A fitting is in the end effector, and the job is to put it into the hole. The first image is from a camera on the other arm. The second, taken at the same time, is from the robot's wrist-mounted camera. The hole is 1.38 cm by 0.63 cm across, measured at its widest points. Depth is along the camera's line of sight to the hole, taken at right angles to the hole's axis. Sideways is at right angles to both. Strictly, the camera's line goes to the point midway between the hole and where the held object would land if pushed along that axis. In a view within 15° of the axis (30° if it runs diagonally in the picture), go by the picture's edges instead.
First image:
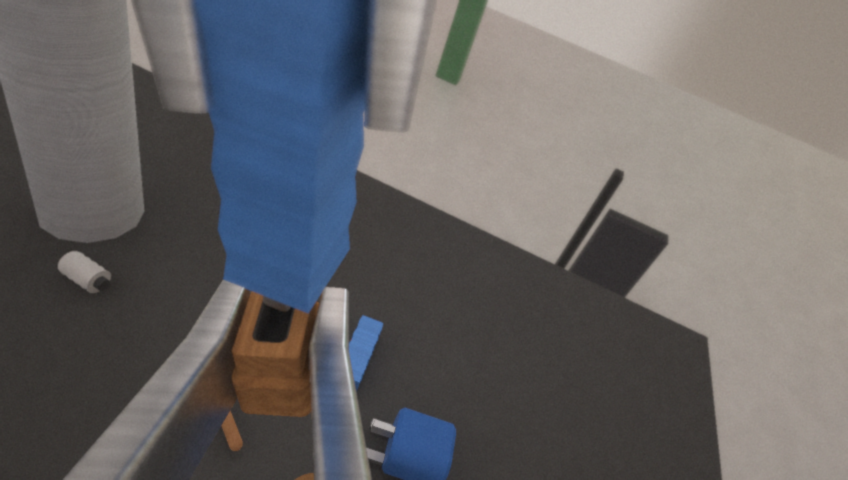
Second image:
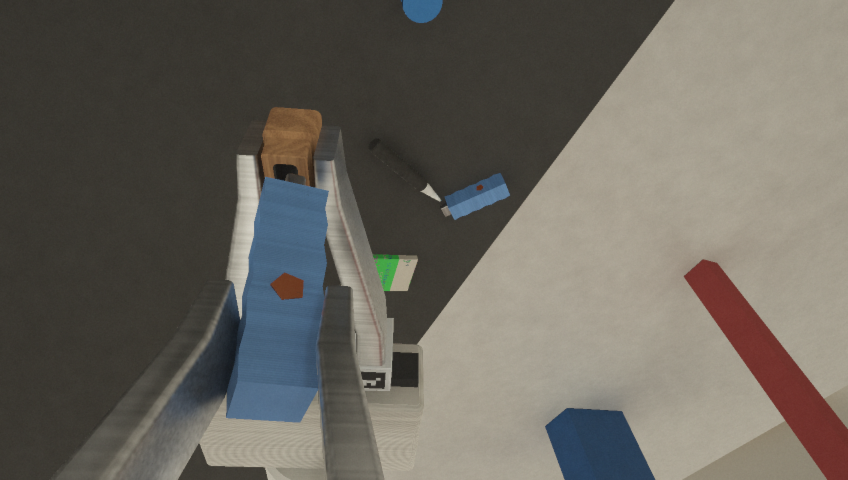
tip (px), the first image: (289, 286)
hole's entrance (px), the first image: (276, 313)
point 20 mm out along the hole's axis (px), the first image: (265, 248)
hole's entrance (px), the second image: (287, 182)
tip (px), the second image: (292, 189)
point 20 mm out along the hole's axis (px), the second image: (275, 229)
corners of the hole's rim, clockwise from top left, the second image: (274, 164), (295, 166), (299, 199), (279, 198)
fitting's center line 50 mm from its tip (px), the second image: (278, 333)
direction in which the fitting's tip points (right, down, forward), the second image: [-0.10, -0.74, 0.66]
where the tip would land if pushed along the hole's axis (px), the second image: (295, 176)
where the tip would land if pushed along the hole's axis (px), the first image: (291, 304)
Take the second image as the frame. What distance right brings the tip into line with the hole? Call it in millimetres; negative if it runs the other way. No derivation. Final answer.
-1.9
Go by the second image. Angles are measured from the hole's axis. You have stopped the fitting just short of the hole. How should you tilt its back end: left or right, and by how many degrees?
Left, 5.3°
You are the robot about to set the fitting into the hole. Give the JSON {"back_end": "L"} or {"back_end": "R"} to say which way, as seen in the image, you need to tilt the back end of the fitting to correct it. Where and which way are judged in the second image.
{"back_end": "L"}
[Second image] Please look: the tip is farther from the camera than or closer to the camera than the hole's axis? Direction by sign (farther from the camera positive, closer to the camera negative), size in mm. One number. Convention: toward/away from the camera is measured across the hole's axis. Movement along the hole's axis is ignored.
-3.4
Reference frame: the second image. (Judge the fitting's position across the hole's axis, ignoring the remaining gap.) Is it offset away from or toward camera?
Toward
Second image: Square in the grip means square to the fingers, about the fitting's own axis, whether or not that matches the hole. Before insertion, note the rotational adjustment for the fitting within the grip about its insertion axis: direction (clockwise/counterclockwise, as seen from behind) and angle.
Counterclockwise, 17.3°
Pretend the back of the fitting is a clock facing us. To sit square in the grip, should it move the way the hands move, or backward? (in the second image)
It should move backward, 17.3°.
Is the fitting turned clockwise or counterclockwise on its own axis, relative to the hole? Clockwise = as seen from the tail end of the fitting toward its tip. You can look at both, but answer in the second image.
clockwise
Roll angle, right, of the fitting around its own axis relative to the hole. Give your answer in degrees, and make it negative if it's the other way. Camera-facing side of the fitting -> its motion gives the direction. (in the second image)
+17.3
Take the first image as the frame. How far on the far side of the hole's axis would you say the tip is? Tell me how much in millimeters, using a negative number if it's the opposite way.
+1.8
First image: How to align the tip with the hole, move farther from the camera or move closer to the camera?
closer
